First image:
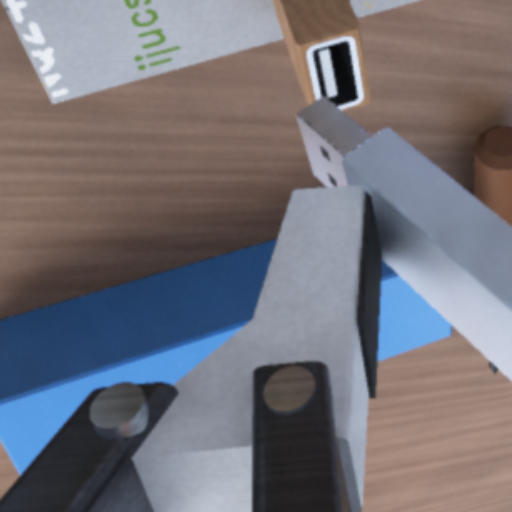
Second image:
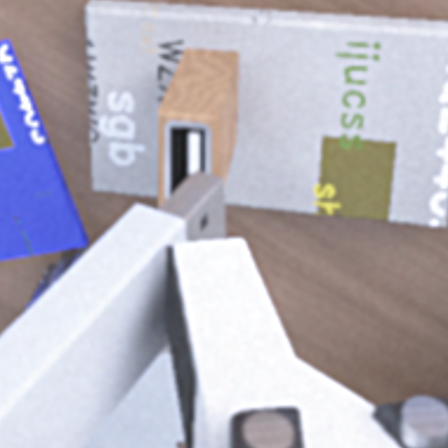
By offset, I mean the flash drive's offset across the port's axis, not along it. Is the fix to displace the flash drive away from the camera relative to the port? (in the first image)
Yes

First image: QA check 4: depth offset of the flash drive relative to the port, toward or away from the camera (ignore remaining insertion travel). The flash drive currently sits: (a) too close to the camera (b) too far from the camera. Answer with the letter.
a

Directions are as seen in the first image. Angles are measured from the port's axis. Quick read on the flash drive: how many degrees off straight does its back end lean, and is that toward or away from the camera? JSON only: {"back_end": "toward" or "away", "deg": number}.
{"back_end": "toward", "deg": 3}

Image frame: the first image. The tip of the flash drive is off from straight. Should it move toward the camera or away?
toward

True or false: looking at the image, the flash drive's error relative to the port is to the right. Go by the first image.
False

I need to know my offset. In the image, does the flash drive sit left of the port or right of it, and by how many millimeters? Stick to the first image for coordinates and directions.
Left of it, 4.9 mm

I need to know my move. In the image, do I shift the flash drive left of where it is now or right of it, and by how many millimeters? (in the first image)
Right of it, 4.9 mm

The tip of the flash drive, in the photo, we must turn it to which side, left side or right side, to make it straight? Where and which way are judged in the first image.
right

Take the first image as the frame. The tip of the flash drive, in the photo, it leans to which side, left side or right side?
left

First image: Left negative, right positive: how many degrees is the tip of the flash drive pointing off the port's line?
-22°
